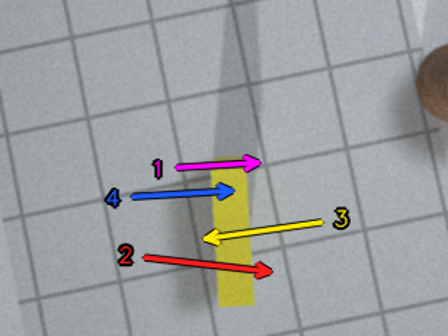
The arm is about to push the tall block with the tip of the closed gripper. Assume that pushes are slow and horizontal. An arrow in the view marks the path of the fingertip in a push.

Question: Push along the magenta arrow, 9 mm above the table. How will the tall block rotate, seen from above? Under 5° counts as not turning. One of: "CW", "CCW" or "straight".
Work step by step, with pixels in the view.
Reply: The push goes from (177, 167) to (257, 162).
In the view, it goes mostly right.
The center of mass is at (231, 222). Projected to the push's height, it's at (230, 213).
The push's line passes above the center of mass.
Pushing right, above the center of mass, turns it clockwise.
Answer: CW
